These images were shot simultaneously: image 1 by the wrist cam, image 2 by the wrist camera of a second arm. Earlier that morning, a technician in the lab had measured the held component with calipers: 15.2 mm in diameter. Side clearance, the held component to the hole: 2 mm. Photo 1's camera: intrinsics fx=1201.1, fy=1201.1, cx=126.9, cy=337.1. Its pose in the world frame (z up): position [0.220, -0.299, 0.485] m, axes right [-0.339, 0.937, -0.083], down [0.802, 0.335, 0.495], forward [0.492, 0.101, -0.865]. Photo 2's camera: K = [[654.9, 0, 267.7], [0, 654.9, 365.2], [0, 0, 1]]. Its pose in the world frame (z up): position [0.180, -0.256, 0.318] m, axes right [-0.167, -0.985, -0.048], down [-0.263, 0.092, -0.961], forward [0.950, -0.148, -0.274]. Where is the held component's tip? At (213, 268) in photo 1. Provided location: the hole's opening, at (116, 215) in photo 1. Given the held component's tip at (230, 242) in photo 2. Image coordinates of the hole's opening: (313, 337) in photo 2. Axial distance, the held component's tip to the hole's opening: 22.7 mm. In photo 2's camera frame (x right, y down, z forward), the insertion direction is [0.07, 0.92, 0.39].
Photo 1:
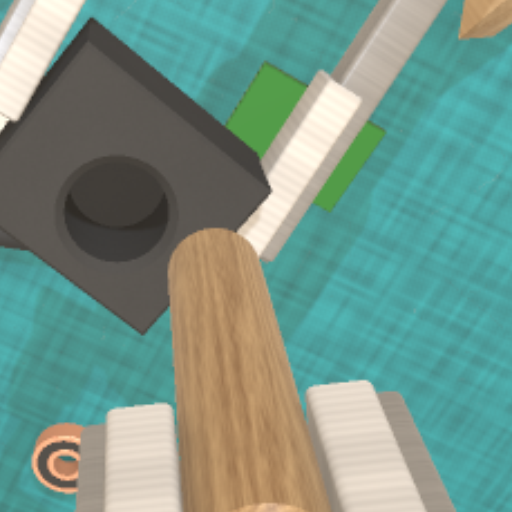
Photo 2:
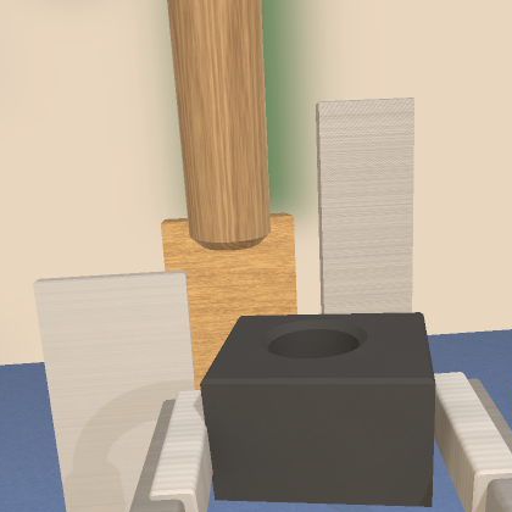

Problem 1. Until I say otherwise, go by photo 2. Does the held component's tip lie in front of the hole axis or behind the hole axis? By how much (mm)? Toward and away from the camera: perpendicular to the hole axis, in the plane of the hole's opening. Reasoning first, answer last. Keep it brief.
Photo 2: tip at (230, 242), hole at (313, 337)
Photo 1: tip at (213, 268), hole at (116, 215)
Let g be the gap along the axis, d the offset away from photo 2's camera, and s the offset to the right in photo 2
s ≈ -14.9 mm
In photo 2 it looks 18.5 mm out along the axis: 0.93 g + 0.36 d + 0.02 s = 18.5
In photo 1 it looks 8.4 mm out along the axis: 0.32 g + 0.84 d - 0.45 s = 8.4
Solving: g = 22.8 mm, d = -6.7 mm
=> In front, 6.7 mm
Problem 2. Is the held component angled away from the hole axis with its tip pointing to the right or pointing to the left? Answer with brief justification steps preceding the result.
Tip at (230, 242)
30 mm back along its center line: (218, 67)
If it were straight, that would be at (213, 67)
The difference has a component of 5.4 px to the right
At about 5.91 px/mm, that's 5.4 / 5.91 = 0.9 mm
Its rear end leans asin(0.9 / 30) = 2° that way, so its tip points to the left
=> Left
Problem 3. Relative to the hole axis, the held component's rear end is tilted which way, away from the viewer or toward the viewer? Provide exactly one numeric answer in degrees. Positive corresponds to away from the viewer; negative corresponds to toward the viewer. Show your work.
If it were straight, the held component would be seen about 78° from end-on
It's seen about 76° from end-on
Its rear end leans 78 - 76 = 2° toward the viewer, so its tip points away from the viewer
=> -2
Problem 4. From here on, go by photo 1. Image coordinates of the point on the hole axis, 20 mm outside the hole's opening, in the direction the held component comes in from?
(115, 254)
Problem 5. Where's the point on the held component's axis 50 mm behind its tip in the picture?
(235, 395)
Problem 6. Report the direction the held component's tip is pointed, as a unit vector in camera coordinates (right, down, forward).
[0.01, -0.37, 0.93]
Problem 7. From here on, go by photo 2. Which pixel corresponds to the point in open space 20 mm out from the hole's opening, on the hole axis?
(308, 243)
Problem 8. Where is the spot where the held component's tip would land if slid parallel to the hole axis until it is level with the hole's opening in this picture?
(241, 354)
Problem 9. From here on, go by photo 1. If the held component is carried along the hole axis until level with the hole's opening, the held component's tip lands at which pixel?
(205, 224)
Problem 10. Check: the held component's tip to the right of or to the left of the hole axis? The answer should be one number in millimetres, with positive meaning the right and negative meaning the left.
15.9
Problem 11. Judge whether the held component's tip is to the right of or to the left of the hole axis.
Right
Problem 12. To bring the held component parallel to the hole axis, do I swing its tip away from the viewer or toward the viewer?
Toward
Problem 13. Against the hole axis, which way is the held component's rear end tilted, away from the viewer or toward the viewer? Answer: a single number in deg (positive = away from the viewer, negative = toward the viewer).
-2
